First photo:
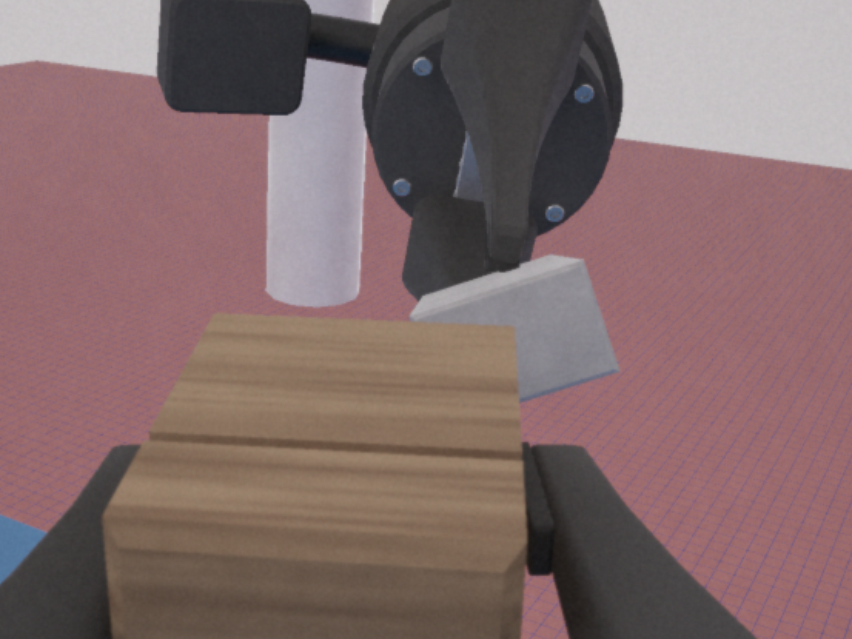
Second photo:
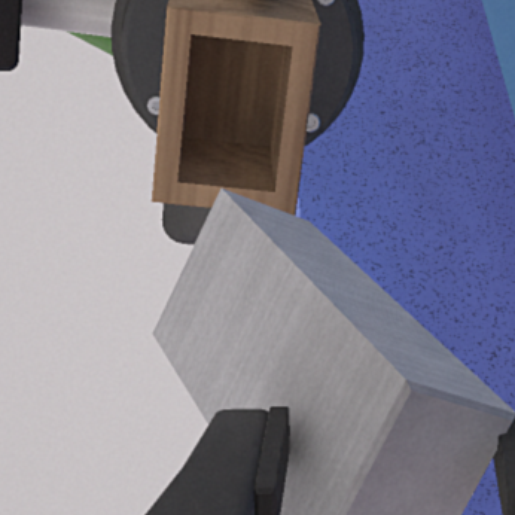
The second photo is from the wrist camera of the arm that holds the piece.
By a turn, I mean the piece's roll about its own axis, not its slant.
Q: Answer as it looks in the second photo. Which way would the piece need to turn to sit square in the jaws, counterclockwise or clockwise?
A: counterclockwise
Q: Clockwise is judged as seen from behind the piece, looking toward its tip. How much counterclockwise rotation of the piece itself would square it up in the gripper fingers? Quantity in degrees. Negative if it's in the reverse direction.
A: 30
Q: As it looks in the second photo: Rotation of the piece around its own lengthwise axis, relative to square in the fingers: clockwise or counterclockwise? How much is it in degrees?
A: 30° clockwise
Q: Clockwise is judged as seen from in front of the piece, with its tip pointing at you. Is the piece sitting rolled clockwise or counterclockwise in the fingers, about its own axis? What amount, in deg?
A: 30° counterclockwise
